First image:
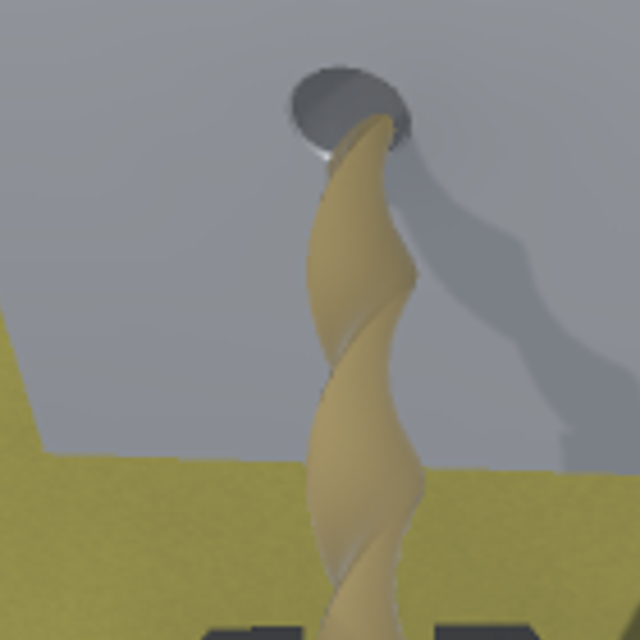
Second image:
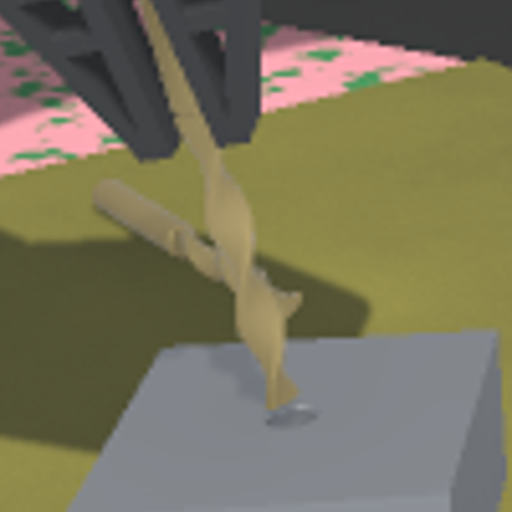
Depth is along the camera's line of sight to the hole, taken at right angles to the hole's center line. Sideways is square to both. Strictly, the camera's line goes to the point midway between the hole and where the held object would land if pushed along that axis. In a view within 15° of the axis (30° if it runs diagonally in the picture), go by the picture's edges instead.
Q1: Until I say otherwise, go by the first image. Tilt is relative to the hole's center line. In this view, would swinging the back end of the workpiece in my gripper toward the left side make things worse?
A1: No
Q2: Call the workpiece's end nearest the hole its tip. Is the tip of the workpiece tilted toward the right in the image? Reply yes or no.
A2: no
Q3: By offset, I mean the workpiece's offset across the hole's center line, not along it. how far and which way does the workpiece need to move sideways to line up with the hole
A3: 1.0 mm left
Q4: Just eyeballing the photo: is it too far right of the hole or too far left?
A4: It's too far right.
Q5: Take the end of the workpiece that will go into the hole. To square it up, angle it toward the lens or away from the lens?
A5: Toward the lens
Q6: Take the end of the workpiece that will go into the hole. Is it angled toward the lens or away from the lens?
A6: Away from the lens
